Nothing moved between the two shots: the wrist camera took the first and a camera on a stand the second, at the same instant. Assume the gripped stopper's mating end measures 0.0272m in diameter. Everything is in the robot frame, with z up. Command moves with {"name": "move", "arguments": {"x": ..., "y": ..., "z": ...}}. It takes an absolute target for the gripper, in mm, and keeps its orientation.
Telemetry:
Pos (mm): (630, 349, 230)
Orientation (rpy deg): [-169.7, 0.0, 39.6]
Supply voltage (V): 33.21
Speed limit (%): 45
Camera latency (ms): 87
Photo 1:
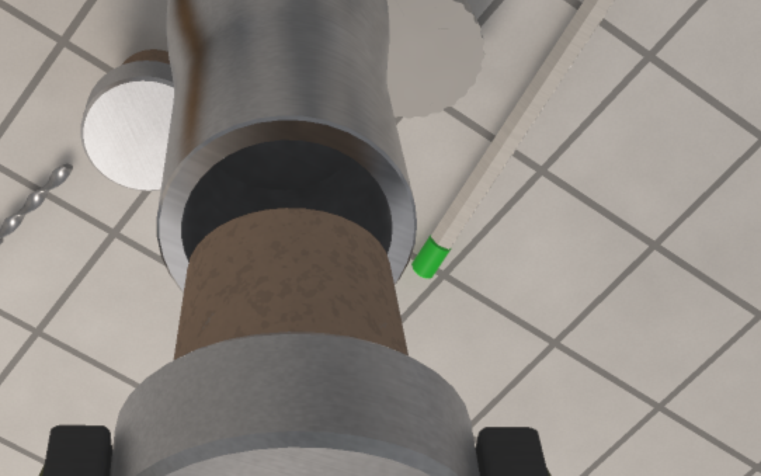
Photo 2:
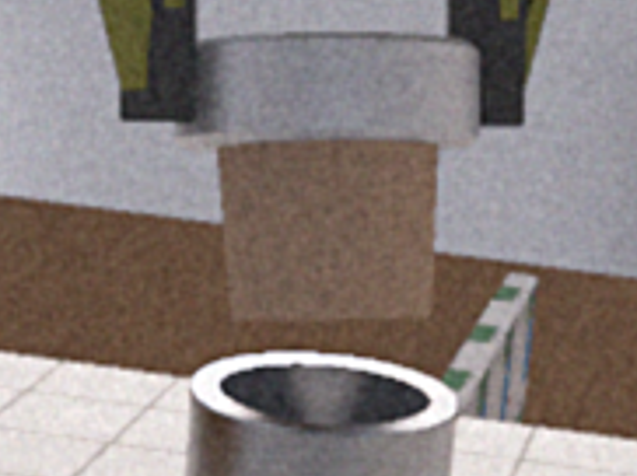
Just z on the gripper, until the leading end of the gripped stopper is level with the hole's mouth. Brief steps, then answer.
Now at (630, 349, 230)
Move by (0, 0, -10)
x: 630 + 0 = 630
y: 349 + 0 = 349
z: 230 - 10 = 220
Final answer: {"name": "move", "arguments": {"x": 630, "y": 349, "z": 220}}

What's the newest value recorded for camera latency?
87 ms
